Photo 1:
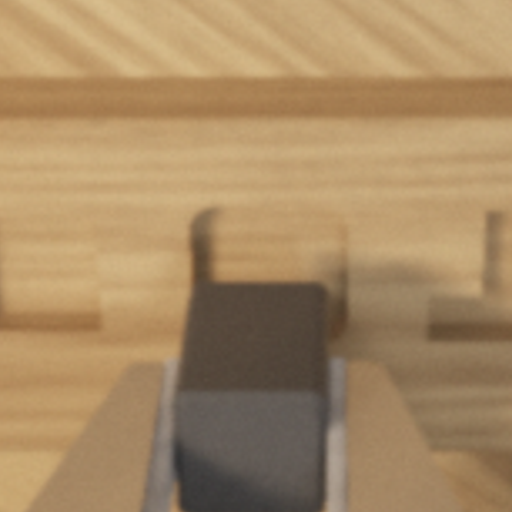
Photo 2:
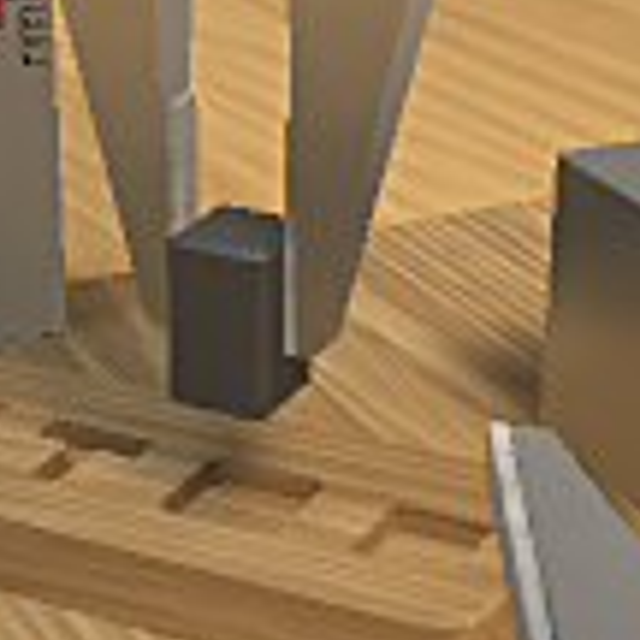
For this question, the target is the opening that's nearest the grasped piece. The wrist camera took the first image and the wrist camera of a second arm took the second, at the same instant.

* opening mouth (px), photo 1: (269,276)
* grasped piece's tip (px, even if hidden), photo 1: (260,337)
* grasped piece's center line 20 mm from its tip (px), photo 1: (251,442)
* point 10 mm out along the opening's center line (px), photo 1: (266,320)
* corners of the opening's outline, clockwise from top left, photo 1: (188,206), (347,206), (347,344), (194,343)
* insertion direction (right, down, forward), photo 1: [0.00, -0.50, 0.86]
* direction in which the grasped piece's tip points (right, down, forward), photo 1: [0.01, -0.50, 0.86]
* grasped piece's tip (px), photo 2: (240,393)
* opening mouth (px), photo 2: (242,494)
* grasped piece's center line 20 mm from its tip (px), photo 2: (240,251)
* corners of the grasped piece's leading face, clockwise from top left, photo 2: (174,402), (219,366), (304,384), (261,422)
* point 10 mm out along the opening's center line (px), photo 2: (242,428)
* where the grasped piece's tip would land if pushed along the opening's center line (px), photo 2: (240,499)
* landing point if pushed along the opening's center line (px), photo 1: (265,266)
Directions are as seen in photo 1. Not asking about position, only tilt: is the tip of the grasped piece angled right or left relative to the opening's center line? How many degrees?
0°
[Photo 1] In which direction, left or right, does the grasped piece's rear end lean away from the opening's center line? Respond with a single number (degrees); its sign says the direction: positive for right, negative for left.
0
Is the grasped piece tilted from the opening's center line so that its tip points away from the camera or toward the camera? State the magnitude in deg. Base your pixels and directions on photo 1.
0°
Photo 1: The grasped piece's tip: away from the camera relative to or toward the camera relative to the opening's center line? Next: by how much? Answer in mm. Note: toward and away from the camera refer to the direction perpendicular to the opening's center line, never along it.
toward, 1.2 mm
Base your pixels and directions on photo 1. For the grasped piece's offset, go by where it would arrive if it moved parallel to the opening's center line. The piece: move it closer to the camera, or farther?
Farther
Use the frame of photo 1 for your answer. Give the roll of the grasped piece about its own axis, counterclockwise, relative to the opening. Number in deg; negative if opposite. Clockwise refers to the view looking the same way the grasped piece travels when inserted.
0
